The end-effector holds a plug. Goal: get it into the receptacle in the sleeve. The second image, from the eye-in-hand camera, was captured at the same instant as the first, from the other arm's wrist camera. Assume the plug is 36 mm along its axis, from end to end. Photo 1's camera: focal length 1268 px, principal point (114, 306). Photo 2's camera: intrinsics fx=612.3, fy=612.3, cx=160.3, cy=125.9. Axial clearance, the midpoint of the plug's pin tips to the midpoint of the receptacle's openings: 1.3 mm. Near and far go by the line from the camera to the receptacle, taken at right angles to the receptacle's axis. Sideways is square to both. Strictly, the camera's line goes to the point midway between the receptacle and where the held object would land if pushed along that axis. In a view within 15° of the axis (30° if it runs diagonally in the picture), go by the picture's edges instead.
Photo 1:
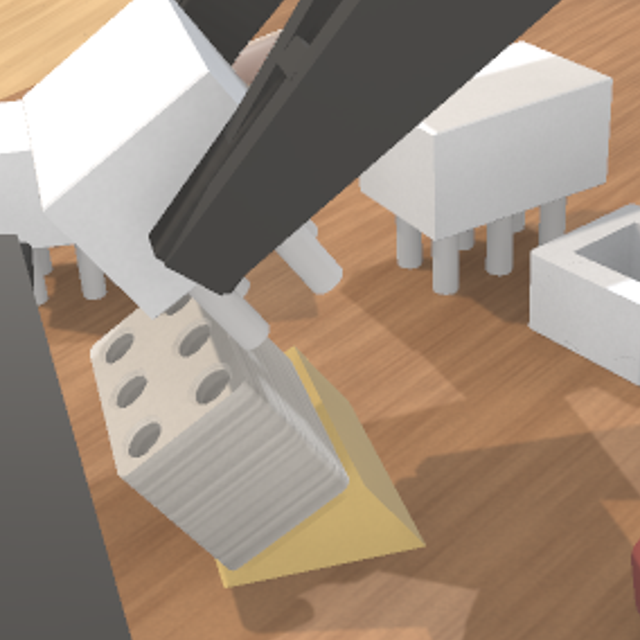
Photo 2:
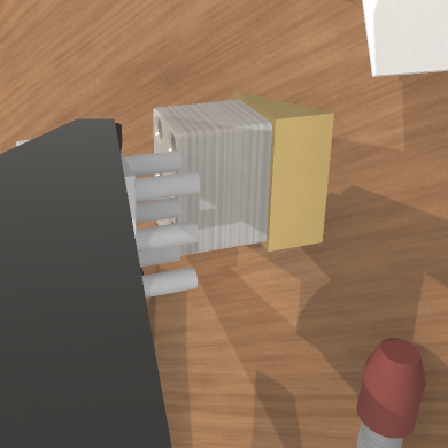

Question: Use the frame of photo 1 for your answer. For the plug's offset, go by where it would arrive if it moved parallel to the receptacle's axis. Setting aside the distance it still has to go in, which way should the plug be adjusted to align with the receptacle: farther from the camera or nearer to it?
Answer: Farther
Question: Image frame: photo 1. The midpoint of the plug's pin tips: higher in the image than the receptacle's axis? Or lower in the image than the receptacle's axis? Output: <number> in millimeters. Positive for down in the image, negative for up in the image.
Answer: -21
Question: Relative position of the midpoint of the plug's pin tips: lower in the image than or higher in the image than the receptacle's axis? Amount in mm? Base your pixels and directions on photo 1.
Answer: 21 mm higher
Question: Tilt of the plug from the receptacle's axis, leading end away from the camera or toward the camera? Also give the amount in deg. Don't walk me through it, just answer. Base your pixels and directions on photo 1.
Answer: 0.3° toward
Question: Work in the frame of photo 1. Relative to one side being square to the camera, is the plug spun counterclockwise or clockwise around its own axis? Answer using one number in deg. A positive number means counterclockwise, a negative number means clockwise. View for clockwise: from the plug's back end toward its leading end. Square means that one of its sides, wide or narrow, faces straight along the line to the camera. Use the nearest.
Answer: -8.4
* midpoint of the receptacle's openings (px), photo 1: (160, 363)
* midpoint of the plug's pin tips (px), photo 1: (269, 265)
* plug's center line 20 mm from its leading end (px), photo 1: (180, 169)
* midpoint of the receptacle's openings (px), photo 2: (165, 180)
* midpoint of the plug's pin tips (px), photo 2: (186, 218)
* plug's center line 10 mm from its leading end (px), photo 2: (144, 225)
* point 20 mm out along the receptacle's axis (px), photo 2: (89, 190)
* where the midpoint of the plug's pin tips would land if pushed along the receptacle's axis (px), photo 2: (191, 218)
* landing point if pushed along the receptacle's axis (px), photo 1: (275, 271)
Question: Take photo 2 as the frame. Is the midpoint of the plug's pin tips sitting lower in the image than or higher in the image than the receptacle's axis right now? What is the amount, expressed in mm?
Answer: 10 mm lower
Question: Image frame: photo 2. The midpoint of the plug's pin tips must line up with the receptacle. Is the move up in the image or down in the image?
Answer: up
